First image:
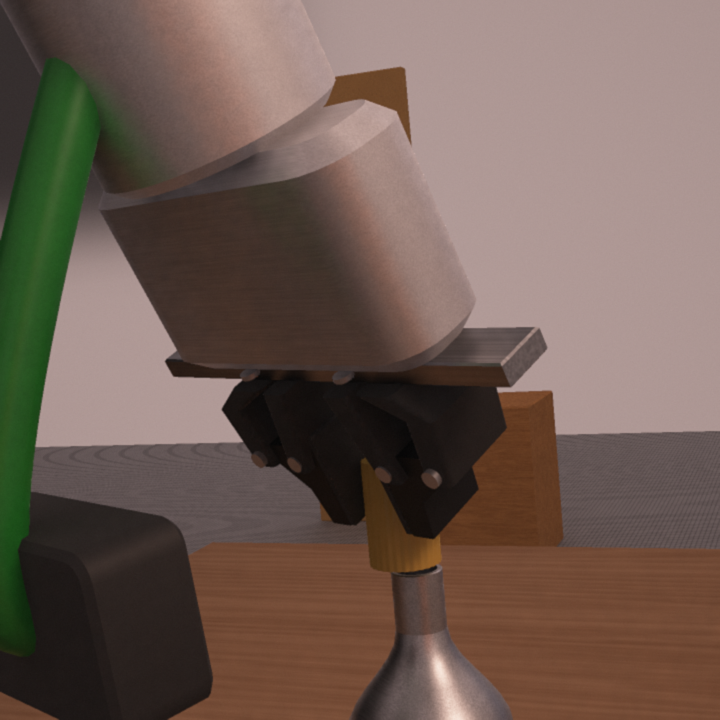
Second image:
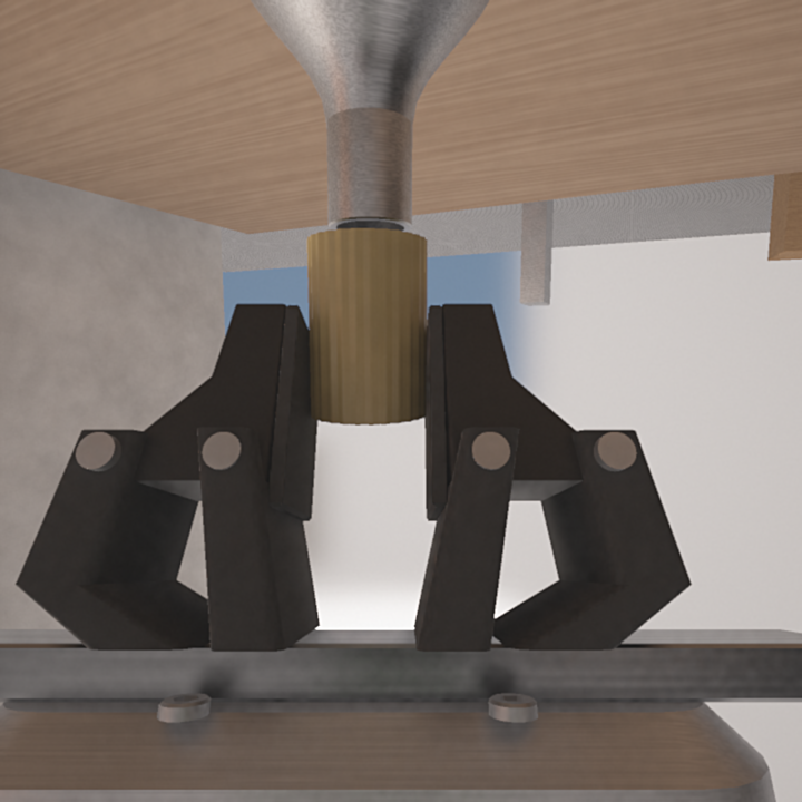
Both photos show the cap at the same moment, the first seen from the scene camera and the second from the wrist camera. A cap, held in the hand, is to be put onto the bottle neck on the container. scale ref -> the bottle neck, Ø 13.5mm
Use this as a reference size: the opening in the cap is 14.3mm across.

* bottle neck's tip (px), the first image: (416, 568)
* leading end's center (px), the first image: (405, 562)
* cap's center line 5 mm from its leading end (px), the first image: (404, 543)
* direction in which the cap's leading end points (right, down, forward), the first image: [0.09, 0.99, 0.09]
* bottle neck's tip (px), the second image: (370, 228)
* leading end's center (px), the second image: (367, 241)
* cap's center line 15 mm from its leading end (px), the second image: (368, 338)
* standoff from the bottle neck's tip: 2.7 mm
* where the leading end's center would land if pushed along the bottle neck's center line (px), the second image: (367, 222)
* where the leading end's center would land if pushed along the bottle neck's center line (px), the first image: (406, 572)
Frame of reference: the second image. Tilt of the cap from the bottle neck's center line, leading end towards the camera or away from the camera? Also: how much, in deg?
0°
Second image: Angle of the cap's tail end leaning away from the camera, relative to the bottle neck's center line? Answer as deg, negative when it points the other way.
0
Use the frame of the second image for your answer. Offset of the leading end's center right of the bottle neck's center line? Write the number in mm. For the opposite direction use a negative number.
-0.5
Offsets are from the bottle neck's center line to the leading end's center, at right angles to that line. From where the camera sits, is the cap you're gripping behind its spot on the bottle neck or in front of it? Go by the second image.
In front
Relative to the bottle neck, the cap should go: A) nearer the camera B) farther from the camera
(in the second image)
B
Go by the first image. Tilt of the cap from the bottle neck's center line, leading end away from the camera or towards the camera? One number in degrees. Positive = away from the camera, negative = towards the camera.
0
